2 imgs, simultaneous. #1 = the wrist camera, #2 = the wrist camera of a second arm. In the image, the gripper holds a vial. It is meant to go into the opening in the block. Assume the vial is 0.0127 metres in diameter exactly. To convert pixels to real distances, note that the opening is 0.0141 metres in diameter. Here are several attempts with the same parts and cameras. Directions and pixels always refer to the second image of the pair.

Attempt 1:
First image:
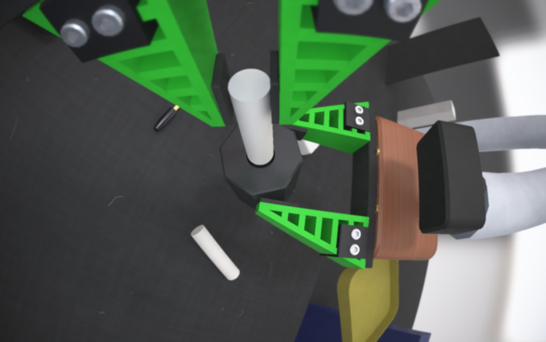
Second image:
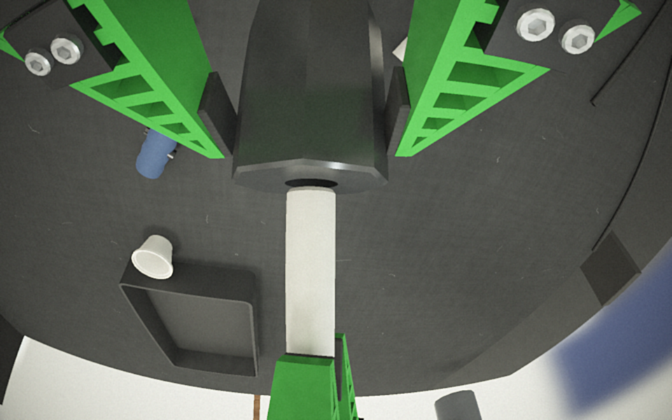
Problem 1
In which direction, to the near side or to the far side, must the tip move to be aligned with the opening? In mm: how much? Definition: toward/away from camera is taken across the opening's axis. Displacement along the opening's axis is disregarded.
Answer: 0.0 mm

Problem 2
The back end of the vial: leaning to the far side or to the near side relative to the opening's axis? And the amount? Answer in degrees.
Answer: 0°
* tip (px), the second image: [311, 190]
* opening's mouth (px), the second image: [311, 184]

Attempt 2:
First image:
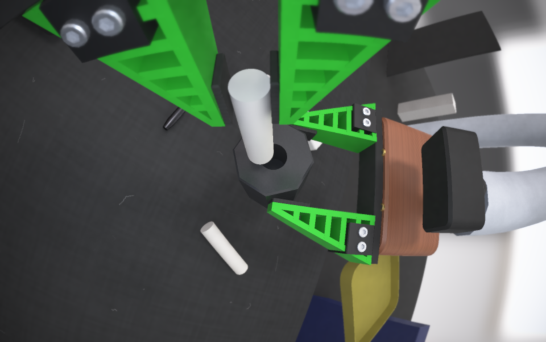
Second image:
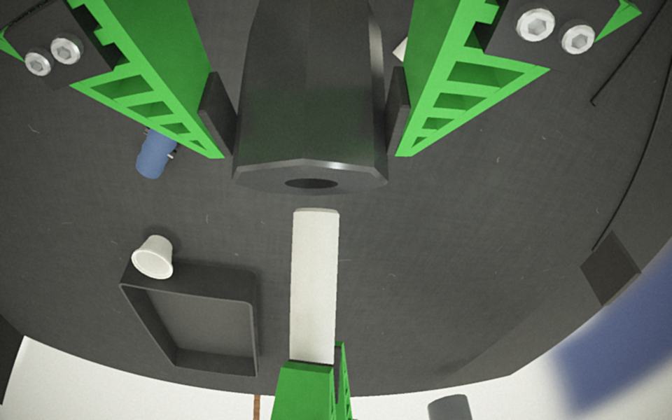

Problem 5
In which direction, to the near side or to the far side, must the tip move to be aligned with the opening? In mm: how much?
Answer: near side, 5.9 mm

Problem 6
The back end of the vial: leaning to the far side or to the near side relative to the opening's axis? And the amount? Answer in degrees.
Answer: 0°
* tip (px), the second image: [316, 210]
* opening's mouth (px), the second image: [311, 184]

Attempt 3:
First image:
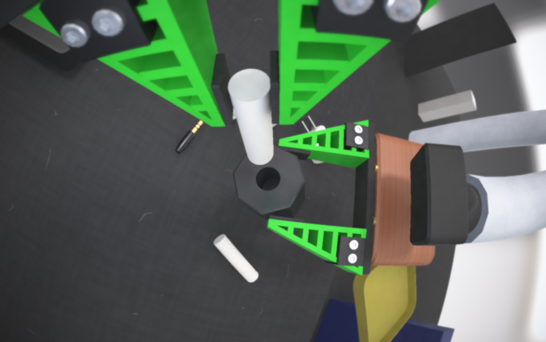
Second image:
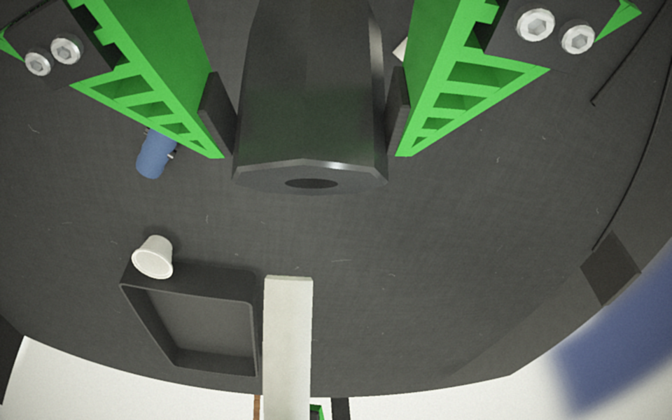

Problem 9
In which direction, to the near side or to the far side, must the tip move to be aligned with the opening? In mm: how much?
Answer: near side, 1.7 mm

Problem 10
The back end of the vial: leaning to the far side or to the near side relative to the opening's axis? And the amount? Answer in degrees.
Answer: near side, 6°
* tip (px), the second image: [289, 276]
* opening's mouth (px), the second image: [311, 184]

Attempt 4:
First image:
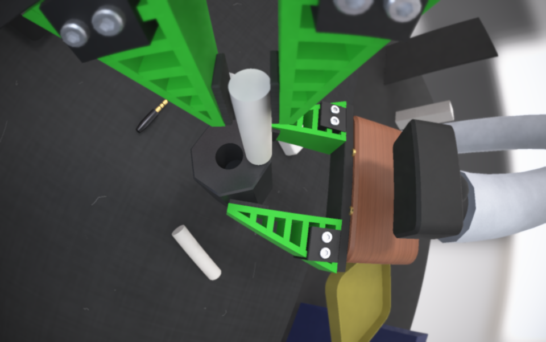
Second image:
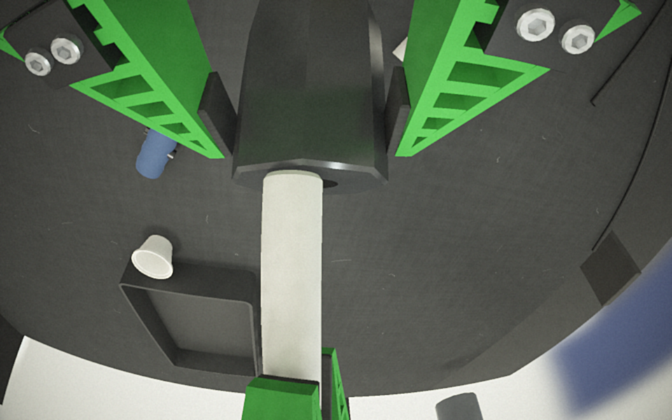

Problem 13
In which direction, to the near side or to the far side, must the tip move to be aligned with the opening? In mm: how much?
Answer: far side, 14.1 mm

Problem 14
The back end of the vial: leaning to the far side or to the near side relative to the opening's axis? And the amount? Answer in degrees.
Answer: near side, 1°
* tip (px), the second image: [293, 176]
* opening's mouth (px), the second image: [311, 184]

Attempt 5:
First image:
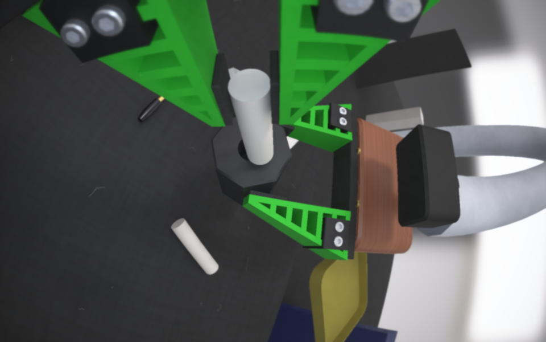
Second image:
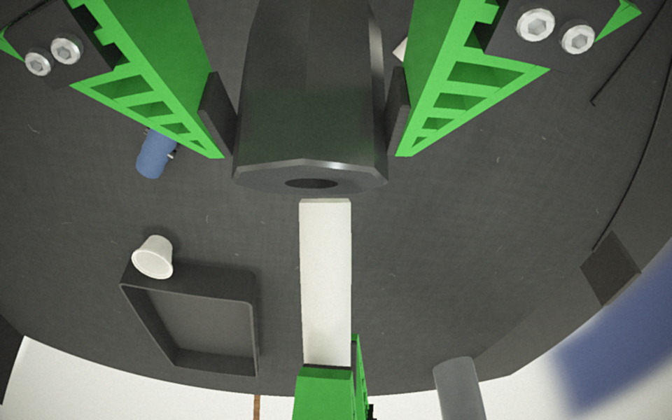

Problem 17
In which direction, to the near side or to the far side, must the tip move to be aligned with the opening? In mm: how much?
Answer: far side, 4.9 mm

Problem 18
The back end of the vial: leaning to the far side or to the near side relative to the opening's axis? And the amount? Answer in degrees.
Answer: far side, 8°
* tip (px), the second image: [324, 198]
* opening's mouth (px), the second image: [311, 184]
